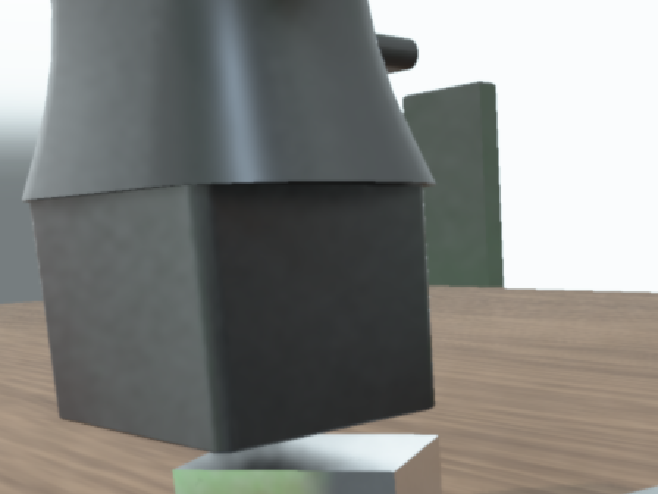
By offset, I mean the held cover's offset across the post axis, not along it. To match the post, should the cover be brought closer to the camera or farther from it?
Closer
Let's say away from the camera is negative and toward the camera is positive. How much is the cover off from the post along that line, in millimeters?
-3 mm
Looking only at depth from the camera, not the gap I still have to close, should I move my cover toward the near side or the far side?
Toward the near side.
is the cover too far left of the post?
yes
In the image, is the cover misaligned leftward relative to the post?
Yes
